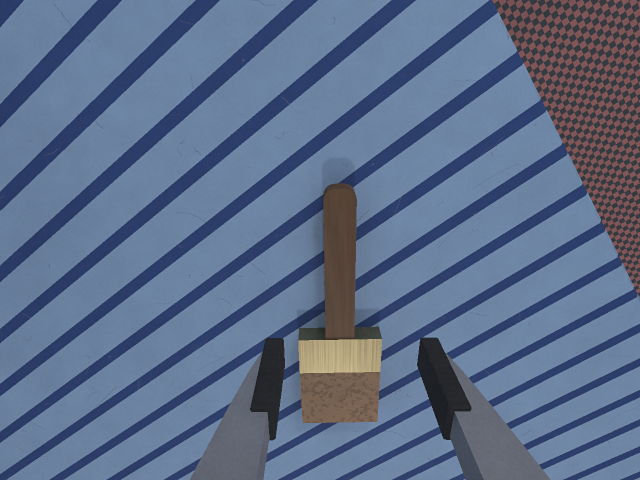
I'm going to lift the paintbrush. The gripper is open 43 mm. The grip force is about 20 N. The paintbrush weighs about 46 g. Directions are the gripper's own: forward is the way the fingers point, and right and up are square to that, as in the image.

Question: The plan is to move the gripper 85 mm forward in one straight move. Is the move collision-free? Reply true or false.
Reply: true

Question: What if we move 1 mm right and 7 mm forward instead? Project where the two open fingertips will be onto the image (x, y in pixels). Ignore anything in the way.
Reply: (290, 337) and (416, 336)

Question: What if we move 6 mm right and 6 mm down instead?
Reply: (304, 367) and (435, 366)
